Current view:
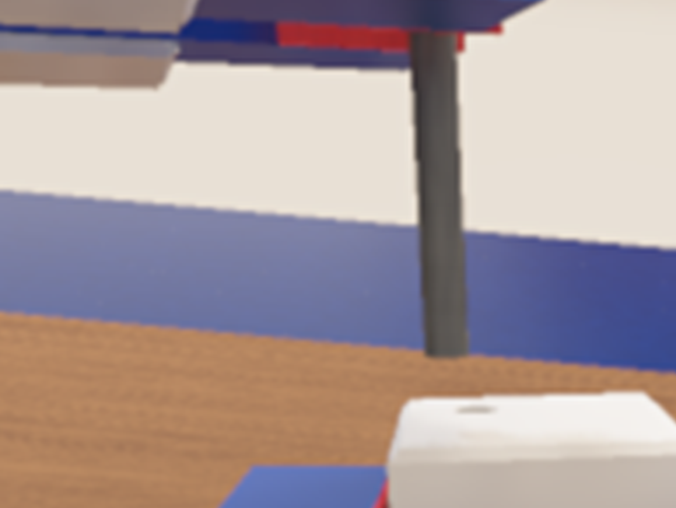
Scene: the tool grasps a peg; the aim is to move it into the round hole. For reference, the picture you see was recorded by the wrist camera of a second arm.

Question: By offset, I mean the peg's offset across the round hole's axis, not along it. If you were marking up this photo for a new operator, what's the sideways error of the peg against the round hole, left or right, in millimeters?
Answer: Left, 3 mm
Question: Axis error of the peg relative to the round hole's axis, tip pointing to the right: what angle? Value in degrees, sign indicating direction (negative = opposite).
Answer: 0
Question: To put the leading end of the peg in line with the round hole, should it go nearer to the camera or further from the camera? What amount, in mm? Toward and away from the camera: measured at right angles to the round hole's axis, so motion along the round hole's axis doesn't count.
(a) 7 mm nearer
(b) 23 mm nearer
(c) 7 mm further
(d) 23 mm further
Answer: c
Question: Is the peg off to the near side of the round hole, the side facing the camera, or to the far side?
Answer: near
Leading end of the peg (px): (446, 355)
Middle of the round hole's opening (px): (475, 409)
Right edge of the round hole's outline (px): (497, 408)
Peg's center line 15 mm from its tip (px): (439, 181)
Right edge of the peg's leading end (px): (469, 355)
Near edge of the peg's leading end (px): (446, 358)
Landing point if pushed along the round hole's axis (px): (449, 424)
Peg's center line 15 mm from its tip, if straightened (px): (439, 181)
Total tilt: 0 degrees
